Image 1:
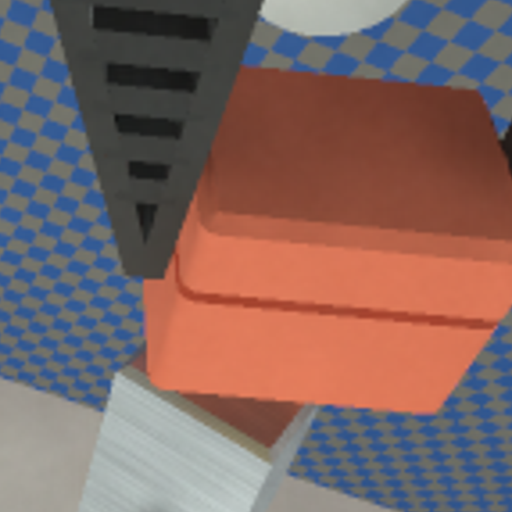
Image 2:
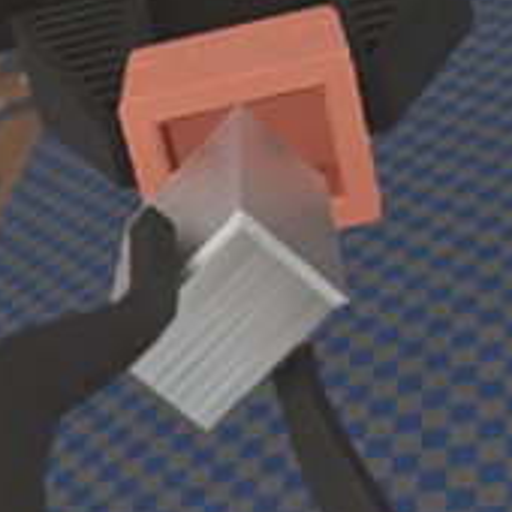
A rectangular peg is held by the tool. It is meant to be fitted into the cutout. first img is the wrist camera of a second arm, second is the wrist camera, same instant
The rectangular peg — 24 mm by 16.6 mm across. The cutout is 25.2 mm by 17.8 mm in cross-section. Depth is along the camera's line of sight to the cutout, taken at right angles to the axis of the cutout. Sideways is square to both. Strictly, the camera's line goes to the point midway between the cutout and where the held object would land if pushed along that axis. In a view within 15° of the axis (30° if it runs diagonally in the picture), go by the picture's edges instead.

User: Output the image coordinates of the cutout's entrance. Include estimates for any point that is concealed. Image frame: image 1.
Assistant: (281, 315)
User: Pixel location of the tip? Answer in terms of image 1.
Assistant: (224, 375)
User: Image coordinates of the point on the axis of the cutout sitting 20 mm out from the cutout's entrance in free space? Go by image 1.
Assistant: (239, 407)
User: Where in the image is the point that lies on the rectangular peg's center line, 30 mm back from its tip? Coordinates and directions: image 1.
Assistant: (175, 501)
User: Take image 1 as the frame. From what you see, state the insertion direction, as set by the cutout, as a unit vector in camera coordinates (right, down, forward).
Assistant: [0.09, -0.62, -0.78]
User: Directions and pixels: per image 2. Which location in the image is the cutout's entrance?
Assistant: (252, 162)
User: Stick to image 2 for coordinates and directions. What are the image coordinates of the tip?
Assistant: (225, 198)
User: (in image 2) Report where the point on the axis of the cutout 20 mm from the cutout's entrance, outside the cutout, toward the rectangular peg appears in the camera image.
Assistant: (256, 216)
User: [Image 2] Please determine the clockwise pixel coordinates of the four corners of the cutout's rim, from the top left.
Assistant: (157, 127), (322, 90), (345, 197), (186, 232)
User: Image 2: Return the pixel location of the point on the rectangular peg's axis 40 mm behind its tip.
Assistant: (223, 316)
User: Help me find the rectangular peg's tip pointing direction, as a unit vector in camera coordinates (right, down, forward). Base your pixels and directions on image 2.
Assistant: [0.04, -0.37, 0.93]
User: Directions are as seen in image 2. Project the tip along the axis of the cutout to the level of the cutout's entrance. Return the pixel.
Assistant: (224, 165)
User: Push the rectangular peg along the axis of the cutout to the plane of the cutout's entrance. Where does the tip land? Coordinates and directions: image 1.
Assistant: (249, 315)
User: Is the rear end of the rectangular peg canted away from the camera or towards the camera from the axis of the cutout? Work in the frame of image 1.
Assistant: Towards
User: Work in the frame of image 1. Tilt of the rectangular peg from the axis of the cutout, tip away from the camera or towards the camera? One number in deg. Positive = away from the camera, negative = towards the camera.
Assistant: 3
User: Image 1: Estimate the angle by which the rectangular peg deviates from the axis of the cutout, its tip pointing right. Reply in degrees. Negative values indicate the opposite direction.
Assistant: -1
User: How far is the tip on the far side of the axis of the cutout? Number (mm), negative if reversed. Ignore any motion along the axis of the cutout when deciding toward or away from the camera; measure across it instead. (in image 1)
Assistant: -2.1
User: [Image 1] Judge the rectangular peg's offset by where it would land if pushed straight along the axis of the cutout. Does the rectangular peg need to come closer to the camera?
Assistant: No.
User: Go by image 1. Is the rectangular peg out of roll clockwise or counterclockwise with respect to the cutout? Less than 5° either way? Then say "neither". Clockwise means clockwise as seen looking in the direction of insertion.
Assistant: Counterclockwise
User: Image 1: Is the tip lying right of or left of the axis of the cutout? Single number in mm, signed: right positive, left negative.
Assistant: -3.7
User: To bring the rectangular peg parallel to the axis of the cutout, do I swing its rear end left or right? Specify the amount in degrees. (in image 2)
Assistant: Right, 1°
